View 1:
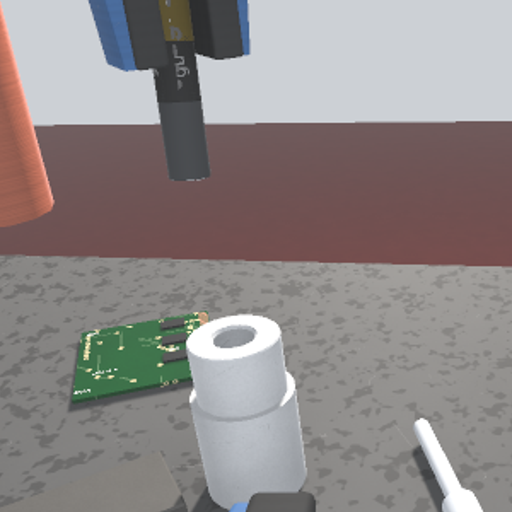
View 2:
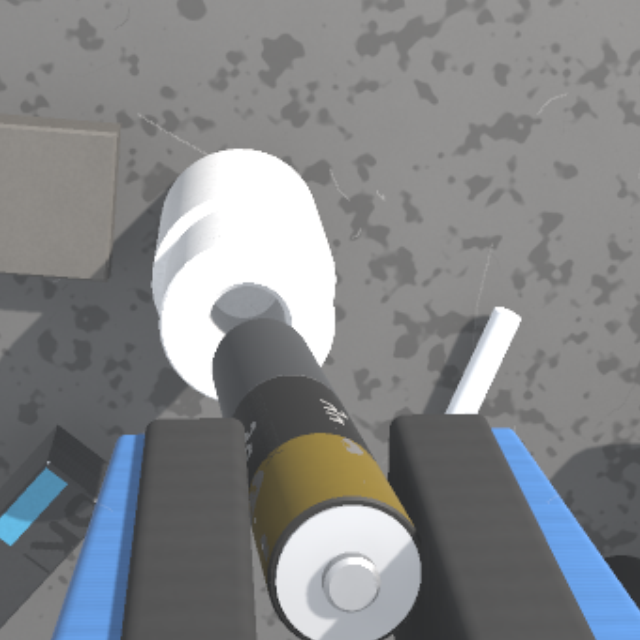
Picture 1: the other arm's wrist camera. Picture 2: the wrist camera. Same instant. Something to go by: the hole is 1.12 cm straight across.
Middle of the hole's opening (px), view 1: [233, 336]
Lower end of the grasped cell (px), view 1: [190, 178]
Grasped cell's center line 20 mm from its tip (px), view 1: [179, 96]
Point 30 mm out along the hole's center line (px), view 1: [215, 231]
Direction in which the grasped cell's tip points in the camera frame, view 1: [0.04, 0.94, 0.33]
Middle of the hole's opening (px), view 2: [247, 325]
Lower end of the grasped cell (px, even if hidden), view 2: [261, 366]
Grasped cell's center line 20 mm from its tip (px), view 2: [291, 438]
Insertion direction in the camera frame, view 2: [-0.01, -0.22, 0.98]
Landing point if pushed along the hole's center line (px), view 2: [248, 244]
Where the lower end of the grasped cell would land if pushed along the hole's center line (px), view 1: [216, 319]
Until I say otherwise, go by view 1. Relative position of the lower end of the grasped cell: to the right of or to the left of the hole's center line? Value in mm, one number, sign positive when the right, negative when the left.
-3.8
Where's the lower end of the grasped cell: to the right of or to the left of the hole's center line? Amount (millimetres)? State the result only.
Left, 3.8 mm
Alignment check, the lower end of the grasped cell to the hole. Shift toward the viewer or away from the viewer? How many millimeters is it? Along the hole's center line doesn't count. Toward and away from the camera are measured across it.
Toward, 11.4 mm
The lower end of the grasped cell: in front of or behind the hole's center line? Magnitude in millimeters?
Behind, 11.4 mm
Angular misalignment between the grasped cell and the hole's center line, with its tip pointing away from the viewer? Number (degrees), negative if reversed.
-7.8
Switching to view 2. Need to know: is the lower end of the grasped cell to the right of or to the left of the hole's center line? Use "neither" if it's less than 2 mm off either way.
neither
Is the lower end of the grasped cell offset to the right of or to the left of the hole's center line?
Right
